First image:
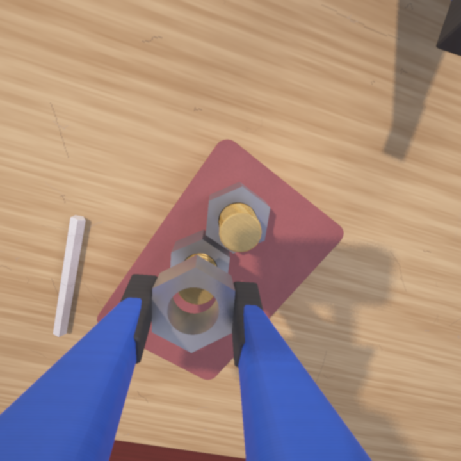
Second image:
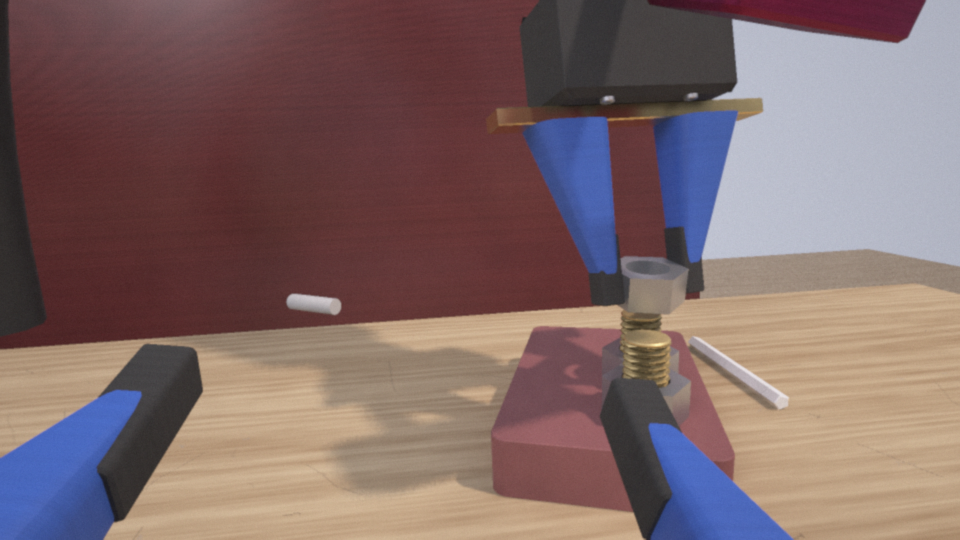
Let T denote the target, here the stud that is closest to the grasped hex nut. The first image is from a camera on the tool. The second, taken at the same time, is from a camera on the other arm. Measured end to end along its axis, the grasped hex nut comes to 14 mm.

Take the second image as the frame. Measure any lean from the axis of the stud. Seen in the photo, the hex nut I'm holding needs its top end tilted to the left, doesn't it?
Yes
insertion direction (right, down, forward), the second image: [0.04, 0.98, 0.21]
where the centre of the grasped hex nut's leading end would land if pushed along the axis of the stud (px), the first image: (196, 285)
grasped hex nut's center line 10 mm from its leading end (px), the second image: (646, 276)
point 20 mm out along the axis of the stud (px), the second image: (642, 263)
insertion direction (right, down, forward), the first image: [-0.05, -0.32, 0.95]
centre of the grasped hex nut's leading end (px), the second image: (644, 300)
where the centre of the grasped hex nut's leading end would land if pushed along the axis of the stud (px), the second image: (644, 313)
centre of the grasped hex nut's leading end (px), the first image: (195, 292)

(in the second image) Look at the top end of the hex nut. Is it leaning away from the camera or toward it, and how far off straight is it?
Toward the camera, 7 degrees

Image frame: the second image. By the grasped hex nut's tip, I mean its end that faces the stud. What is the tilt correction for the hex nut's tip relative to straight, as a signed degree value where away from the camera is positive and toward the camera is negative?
-7°
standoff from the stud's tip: 0.54 cm
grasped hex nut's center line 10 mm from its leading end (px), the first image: (193, 306)
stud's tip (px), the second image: (641, 312)

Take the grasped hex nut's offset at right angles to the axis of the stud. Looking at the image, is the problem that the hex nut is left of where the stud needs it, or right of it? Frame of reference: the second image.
It's right of it.

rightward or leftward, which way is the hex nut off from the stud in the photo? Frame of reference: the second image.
rightward
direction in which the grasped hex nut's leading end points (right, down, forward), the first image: [-0.09, -0.20, 0.98]
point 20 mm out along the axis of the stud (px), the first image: (192, 322)
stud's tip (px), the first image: (197, 288)
